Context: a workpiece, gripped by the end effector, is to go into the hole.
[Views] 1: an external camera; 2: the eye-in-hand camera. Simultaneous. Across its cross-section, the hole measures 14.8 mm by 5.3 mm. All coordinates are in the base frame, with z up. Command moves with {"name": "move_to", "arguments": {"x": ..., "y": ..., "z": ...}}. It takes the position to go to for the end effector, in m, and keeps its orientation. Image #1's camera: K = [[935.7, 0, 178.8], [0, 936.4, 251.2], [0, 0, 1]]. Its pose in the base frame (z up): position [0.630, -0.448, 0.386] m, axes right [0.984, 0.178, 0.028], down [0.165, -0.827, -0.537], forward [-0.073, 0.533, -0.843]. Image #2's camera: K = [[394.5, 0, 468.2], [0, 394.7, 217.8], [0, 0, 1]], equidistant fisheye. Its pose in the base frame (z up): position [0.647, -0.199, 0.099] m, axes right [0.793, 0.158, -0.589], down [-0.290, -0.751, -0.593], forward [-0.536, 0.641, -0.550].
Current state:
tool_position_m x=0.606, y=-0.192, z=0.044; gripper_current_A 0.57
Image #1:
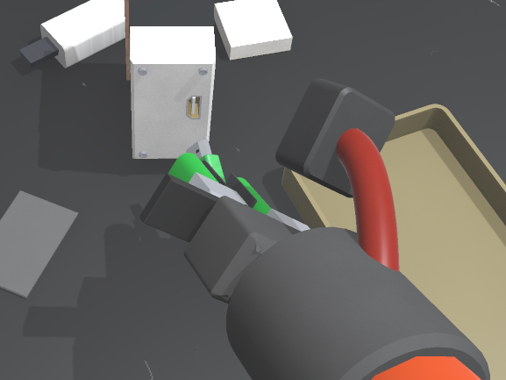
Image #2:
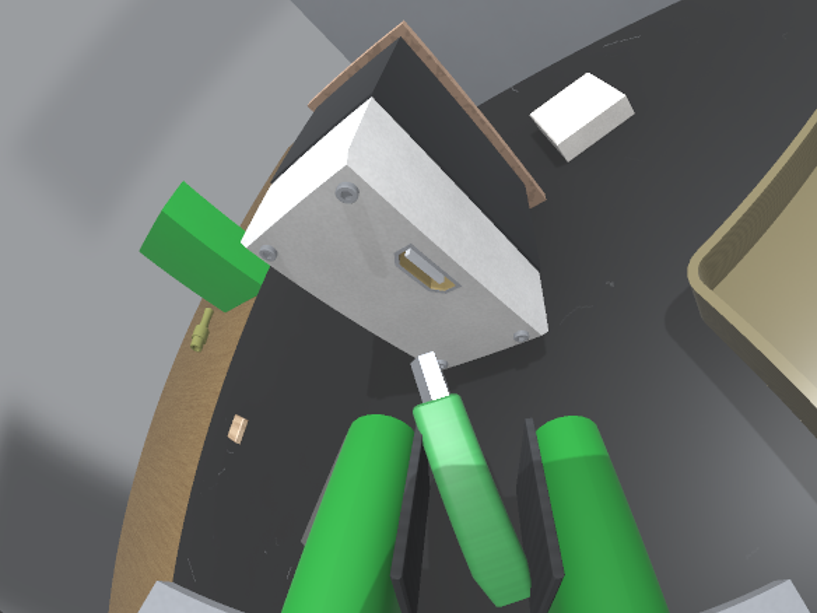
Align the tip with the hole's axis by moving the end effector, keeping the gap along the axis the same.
{"name": "move_to", "arguments": {"x": 0.606, "y": -0.192, "z": 0.046}}

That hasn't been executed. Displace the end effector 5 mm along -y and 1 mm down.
{"name": "move_to", "arguments": {"x": 0.606, "y": -0.197, "z": 0.043}}
